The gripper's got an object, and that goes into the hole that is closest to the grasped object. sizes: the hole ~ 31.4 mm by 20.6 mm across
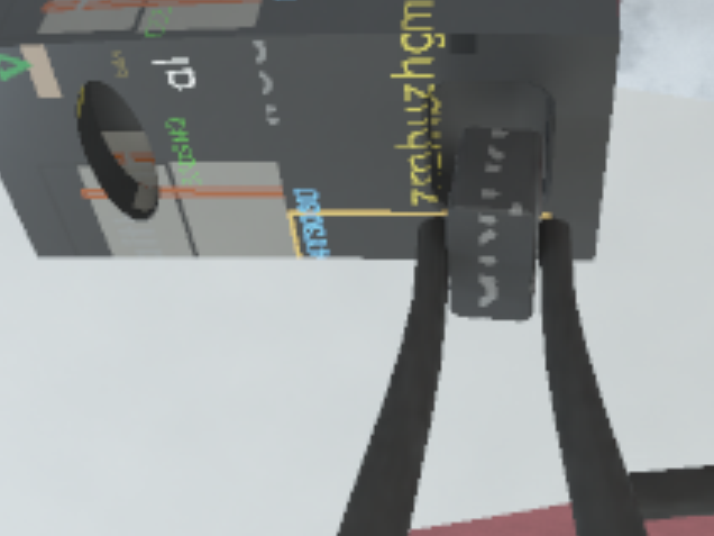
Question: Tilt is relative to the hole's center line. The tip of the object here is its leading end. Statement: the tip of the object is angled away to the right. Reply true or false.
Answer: true
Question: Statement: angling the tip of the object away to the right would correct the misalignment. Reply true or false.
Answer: false
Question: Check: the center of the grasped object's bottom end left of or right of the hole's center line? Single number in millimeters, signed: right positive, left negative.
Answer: 2
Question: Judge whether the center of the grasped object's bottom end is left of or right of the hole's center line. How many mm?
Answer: 2 mm right
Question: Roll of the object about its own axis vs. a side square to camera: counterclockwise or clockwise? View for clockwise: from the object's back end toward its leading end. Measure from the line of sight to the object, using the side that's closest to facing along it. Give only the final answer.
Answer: Counterclockwise
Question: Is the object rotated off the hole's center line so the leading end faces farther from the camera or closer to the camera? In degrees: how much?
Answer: 6 deg farther
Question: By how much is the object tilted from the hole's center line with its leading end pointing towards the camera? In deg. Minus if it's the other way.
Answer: -6
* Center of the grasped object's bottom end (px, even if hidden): x=502, y=184
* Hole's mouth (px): x=488, y=152
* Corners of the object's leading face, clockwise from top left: x=464, y=126, x=542, y=131, x=537, y=237, x=466, y=232
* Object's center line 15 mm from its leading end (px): x=493, y=245
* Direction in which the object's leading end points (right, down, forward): [0.08, -0.73, 0.68]
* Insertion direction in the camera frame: [-0.01, -0.80, 0.60]
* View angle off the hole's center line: 46 deg
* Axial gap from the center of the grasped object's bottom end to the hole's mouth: 7 mm
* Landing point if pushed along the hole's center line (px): x=502, y=154
